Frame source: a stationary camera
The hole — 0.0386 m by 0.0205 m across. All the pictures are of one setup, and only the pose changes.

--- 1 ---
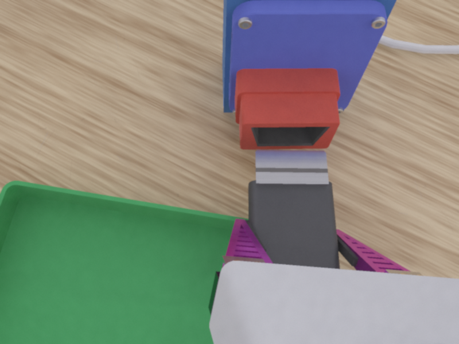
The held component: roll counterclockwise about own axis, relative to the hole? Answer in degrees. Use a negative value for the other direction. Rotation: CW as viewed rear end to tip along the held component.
0.1
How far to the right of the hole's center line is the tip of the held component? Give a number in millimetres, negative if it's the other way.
-0.6
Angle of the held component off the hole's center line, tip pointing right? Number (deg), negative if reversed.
1.3

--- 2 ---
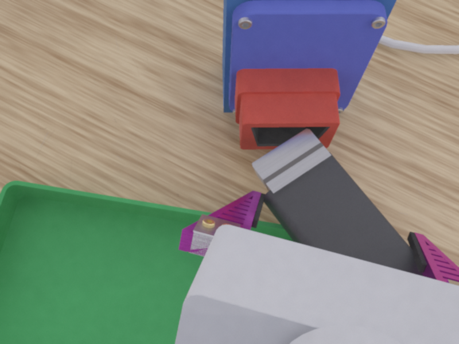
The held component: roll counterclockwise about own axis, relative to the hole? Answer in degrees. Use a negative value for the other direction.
0.9
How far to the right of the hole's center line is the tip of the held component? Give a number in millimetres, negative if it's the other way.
-5.8
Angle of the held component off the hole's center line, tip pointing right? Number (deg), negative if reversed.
-32.8

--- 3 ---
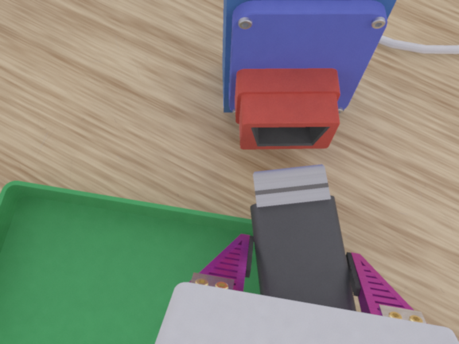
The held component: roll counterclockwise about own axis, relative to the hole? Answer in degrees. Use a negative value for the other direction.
5.2
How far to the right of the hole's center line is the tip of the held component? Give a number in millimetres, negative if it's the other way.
-1.7
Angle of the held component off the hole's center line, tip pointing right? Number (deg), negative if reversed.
-4.0

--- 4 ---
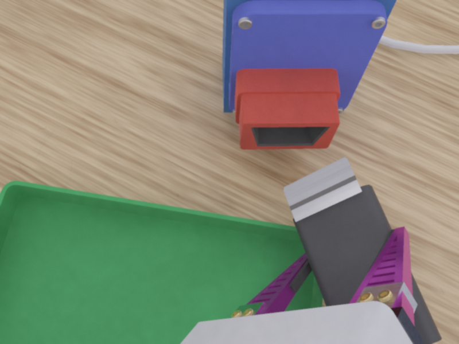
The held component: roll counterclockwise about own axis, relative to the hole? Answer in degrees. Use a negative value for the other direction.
33.4
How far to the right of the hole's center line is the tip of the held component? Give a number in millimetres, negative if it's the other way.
14.6
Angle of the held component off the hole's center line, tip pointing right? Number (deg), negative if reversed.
-16.1

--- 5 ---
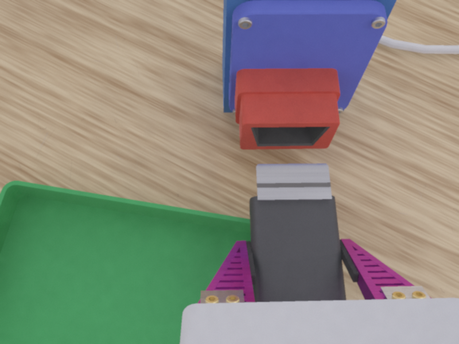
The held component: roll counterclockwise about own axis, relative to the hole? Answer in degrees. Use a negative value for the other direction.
0.0
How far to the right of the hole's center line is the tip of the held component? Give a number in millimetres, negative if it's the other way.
-0.5
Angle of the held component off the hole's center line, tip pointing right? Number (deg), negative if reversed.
0.2

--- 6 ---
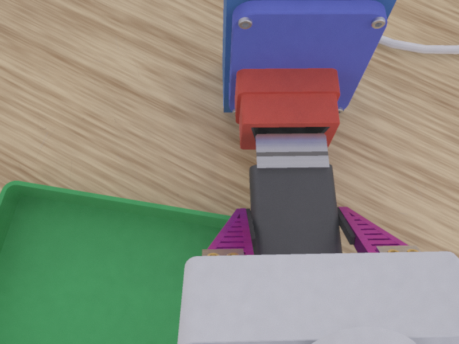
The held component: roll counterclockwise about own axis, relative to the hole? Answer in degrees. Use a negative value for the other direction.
0.0
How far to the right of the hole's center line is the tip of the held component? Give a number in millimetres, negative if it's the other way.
0.0
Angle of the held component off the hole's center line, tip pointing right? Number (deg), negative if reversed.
0.0

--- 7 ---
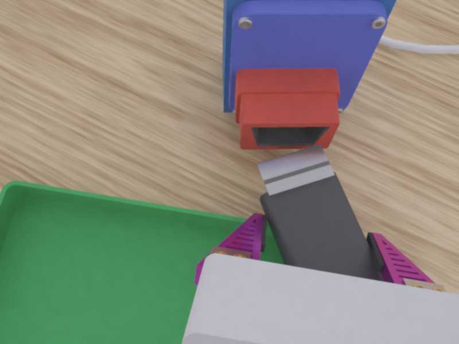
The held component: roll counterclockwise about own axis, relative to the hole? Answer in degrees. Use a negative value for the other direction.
0.1
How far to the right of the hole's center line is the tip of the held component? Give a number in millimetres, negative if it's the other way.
-1.7
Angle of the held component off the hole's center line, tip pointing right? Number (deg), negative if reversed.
-17.2

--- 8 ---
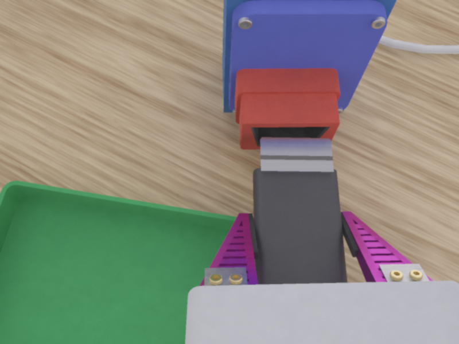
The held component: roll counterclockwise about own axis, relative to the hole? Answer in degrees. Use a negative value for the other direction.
0.0
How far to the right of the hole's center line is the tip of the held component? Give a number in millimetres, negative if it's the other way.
2.3
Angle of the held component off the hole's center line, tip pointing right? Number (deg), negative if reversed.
1.4
